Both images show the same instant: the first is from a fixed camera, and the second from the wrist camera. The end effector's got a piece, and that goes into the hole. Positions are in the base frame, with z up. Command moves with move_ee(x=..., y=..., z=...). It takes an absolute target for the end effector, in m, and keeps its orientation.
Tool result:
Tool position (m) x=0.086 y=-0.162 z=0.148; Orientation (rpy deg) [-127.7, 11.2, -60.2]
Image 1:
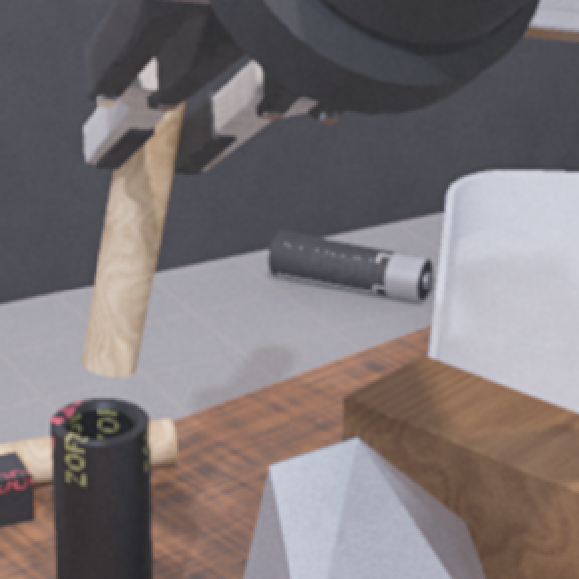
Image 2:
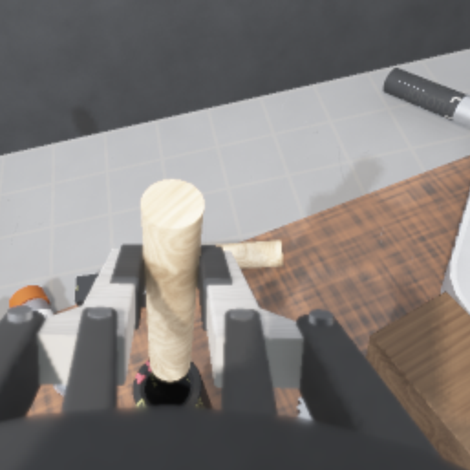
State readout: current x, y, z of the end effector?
x=0.086 y=-0.162 z=0.148
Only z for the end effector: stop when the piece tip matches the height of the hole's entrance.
move_ee(x=0.086, y=-0.162, z=0.134)
